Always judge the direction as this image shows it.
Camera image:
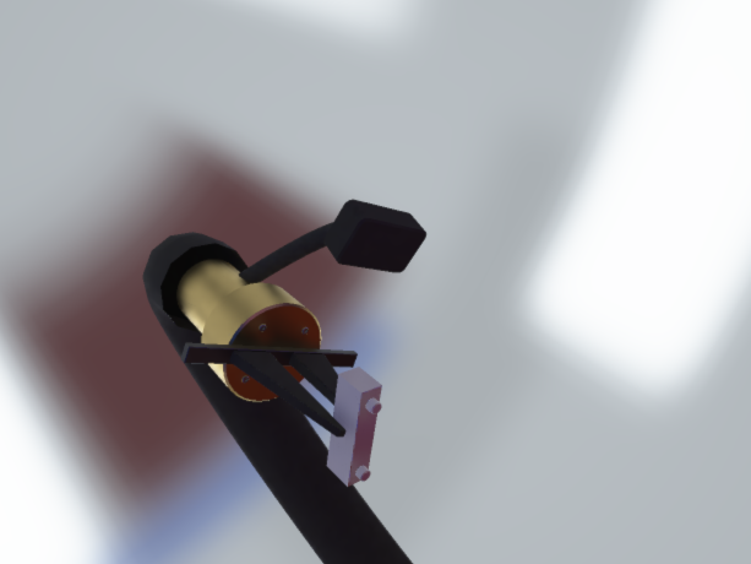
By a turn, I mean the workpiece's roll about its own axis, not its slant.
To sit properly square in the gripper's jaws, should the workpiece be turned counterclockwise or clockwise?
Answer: Clockwise
